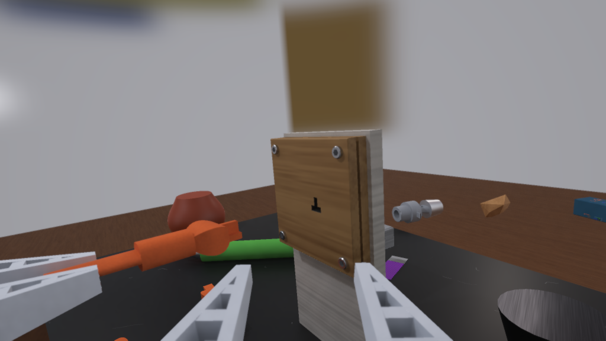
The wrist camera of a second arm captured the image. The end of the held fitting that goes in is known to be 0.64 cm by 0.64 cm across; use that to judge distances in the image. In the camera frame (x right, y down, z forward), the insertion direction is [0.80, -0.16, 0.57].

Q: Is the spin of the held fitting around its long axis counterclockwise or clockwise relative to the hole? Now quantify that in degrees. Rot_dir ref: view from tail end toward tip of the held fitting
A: Can't tell exactly from this view: probably between 21° clockwise and 7° counterclockwise. I'd look again from closer, or from another side.
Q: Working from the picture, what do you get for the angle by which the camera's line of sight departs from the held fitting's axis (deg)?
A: 66°
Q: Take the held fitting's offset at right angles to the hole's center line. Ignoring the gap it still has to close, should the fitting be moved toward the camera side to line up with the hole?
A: No
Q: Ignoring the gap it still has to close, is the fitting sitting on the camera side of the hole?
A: Yes
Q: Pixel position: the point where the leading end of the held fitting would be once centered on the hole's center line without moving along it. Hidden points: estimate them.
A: (235, 227)
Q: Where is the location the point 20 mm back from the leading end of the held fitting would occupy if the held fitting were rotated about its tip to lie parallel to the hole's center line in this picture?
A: (183, 243)
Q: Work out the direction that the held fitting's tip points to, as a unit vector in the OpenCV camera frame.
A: [0.78, -0.16, 0.61]
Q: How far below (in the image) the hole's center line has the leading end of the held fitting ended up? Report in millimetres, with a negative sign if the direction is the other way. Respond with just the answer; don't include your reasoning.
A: 1
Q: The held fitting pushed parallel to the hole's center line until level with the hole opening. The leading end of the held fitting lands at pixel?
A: (318, 205)
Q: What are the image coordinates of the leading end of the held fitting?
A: (237, 228)
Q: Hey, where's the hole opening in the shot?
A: (315, 204)
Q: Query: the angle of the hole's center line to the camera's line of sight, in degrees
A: 53°
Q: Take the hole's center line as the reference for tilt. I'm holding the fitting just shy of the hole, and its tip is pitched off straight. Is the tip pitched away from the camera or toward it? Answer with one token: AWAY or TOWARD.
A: AWAY
